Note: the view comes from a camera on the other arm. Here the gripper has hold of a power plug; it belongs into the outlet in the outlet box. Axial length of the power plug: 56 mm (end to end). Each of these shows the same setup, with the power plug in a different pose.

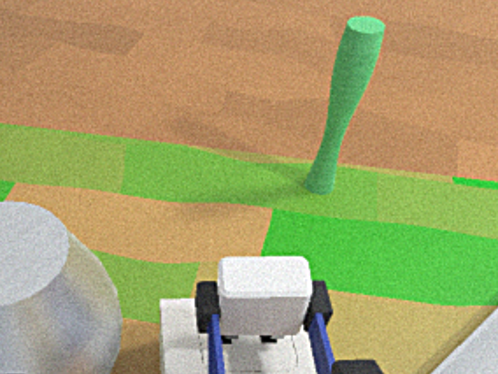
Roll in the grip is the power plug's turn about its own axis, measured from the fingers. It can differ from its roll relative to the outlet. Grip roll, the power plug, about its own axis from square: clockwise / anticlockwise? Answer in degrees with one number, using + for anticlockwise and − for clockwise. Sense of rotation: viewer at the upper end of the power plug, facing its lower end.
-3
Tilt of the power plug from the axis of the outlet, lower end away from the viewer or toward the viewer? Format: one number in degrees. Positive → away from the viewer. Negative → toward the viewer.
8
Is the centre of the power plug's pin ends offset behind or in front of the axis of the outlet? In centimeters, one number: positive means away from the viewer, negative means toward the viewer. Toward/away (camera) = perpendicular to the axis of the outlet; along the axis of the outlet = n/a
0.2
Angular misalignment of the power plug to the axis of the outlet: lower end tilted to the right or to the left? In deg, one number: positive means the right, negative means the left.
2
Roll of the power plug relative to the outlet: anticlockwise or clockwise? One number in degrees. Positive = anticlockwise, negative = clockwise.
-4
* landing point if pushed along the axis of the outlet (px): [253, 337]

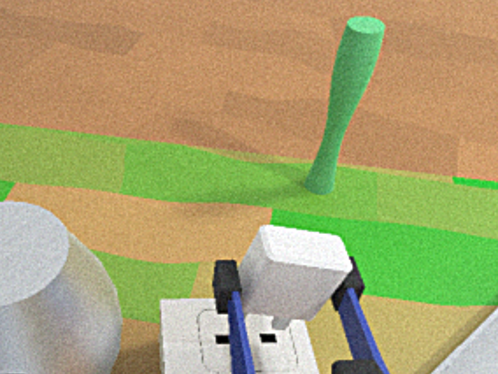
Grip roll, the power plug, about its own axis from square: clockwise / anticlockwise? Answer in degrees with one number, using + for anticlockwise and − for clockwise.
0
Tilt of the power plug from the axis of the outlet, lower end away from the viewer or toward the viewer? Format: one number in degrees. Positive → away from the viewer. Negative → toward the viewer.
-6
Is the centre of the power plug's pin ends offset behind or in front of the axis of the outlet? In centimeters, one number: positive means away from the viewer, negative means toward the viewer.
-0.1
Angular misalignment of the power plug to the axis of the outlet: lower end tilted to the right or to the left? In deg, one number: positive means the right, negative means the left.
-13
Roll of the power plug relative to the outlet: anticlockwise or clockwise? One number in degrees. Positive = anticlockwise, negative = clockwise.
0
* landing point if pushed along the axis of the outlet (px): [251, 341]

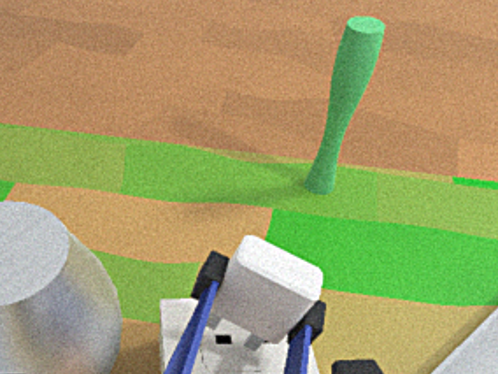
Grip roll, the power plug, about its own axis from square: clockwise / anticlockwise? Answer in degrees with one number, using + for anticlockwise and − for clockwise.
-2
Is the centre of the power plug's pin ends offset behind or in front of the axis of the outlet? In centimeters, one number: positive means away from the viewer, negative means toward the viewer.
-0.3
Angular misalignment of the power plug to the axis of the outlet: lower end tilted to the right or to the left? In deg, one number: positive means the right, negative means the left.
-16
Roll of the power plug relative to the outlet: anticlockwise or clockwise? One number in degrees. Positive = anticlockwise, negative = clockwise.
-24
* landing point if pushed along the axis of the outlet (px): [228, 340]

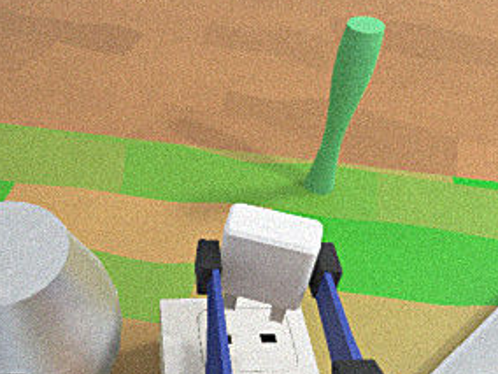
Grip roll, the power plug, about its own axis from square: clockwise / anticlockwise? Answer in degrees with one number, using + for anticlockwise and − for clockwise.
-18
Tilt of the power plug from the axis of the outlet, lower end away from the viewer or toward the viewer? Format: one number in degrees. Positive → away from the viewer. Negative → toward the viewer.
-3
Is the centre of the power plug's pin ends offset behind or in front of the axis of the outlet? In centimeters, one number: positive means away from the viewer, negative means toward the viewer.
0.0
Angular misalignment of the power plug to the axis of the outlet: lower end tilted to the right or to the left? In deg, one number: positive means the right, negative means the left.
-1
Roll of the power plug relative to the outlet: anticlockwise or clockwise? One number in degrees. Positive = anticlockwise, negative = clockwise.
-20
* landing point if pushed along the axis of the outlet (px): [245, 339]

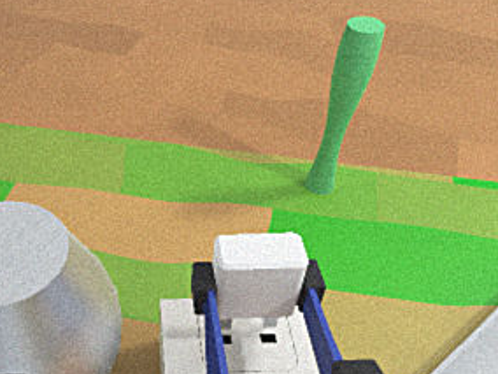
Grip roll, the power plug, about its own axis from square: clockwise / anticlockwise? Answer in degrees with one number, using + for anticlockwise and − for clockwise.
0
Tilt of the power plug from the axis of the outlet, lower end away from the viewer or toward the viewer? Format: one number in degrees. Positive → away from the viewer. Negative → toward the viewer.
-1
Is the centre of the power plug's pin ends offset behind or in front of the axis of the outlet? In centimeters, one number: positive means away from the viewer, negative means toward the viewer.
0.4
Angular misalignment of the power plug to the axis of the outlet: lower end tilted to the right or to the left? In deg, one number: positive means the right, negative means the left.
1
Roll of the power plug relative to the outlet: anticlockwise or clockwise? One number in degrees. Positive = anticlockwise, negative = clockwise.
0
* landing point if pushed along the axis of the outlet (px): [244, 332]

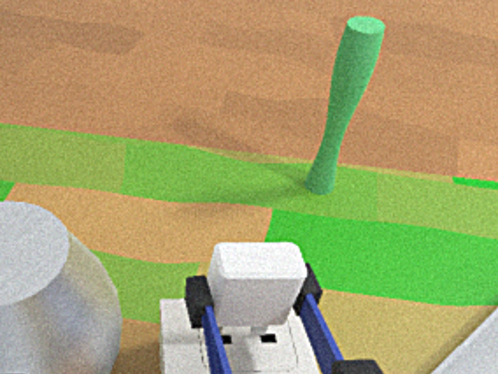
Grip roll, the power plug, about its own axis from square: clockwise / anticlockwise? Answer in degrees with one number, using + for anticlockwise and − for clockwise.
-4
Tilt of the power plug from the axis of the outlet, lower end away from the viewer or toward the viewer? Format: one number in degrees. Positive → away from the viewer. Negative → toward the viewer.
-2
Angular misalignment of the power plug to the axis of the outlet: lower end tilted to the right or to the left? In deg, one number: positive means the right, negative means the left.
-4
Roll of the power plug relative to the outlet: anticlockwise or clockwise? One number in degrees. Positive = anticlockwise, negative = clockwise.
2
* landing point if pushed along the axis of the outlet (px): [234, 336]
